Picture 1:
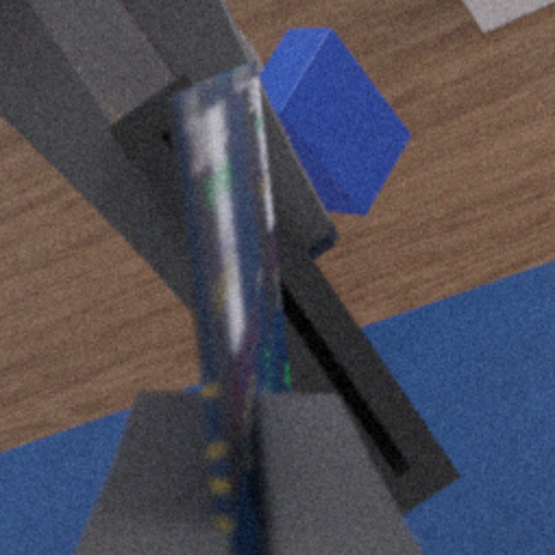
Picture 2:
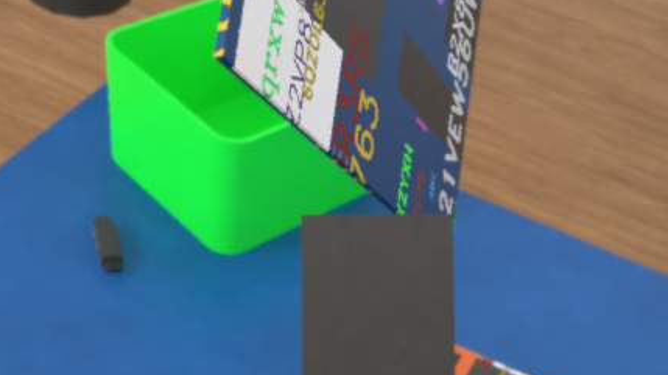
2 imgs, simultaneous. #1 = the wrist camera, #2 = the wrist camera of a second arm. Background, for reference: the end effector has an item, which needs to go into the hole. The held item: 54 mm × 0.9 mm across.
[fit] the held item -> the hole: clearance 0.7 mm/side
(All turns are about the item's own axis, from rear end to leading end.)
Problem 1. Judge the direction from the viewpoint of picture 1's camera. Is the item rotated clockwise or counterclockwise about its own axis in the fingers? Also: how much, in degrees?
7.9° counterclockwise
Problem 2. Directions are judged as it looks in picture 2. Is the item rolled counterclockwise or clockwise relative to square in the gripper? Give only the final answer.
Clockwise
